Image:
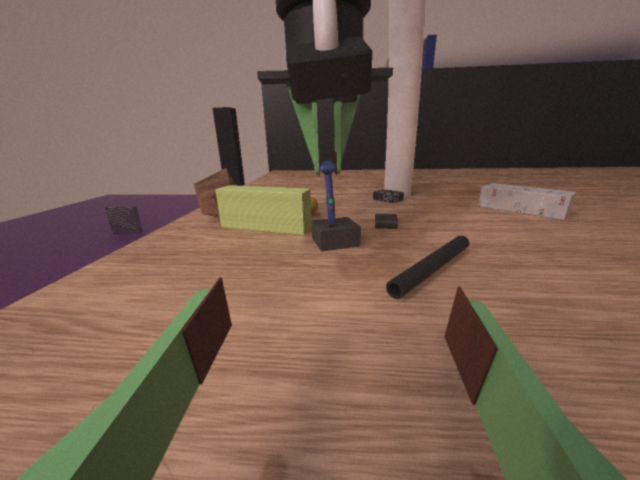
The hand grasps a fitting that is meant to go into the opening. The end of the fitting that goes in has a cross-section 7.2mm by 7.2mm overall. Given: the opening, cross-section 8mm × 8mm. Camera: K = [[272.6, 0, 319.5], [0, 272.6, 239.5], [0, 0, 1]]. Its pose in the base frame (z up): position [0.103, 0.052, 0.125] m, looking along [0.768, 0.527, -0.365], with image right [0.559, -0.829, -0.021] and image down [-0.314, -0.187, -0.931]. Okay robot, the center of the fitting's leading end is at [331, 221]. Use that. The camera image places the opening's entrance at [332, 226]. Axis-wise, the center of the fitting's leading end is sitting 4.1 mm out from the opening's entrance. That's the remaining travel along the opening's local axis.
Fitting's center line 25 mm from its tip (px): [329, 196]
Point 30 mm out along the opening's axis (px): [332, 195]
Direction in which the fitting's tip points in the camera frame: [0.10, 0.92, 0.38]
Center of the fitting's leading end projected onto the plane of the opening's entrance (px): [332, 225]
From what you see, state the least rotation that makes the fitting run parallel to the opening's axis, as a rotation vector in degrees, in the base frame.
[3, 3, 0]
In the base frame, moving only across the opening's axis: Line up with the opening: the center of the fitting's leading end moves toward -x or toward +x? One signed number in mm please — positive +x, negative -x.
-1.8
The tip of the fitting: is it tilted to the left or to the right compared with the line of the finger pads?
Right
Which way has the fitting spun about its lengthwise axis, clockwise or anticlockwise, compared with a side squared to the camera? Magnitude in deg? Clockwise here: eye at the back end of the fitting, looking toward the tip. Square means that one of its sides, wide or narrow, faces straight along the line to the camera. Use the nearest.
Can't tell exactly from this view: somewhere between 34 deg clockwise and 29 deg anticlockwise. A closer look or another angle would help.
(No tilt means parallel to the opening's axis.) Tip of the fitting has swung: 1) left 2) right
2
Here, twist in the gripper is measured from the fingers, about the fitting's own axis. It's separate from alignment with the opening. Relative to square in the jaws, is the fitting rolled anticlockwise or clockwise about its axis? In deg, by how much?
Can't tell exactly from this view: probably between 28 deg clockwise and 35 deg anticlockwise. I'd look again from closer, or from another side.
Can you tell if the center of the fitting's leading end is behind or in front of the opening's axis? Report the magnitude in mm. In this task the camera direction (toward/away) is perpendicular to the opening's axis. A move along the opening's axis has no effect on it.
Hard to tell from this view: somewhere between 2.0 mm in front and 12.0 mm behind. I'd look again from closer, or from another side.
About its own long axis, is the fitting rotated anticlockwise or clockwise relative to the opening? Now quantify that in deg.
Hard to tell from this view: probably between 47 deg clockwise and 16 deg anticlockwise. I'd look again from closer, or from another side.
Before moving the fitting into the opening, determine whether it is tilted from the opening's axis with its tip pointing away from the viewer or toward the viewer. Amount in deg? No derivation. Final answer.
1 deg away
